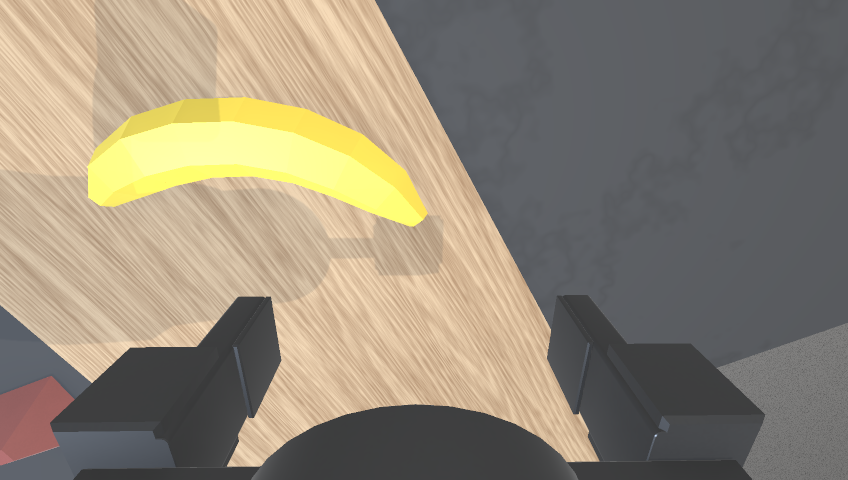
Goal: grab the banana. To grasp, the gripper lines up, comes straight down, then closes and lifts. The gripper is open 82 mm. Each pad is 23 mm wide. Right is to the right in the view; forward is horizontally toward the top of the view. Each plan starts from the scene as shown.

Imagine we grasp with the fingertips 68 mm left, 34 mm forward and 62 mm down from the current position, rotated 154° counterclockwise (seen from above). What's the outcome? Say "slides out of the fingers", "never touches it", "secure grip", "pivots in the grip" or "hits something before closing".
hits something before closing

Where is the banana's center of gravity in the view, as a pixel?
(251, 157)

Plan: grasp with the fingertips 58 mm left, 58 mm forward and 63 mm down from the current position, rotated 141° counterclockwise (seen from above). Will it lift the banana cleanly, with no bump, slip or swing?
No

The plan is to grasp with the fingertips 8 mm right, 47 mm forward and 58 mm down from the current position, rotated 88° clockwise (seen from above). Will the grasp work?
No.

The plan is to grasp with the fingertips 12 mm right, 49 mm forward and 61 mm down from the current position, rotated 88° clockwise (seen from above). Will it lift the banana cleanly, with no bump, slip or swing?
No
